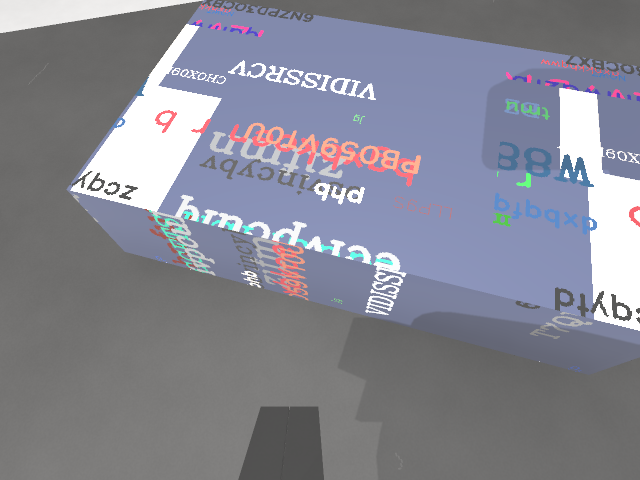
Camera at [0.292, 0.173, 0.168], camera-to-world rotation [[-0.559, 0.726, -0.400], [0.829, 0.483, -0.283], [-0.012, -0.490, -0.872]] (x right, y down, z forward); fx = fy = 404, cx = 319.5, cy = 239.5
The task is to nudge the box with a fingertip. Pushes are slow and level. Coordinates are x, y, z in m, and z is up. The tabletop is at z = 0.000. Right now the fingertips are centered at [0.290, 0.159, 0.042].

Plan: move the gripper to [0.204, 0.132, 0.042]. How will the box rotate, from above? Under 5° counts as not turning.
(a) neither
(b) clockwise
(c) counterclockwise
a
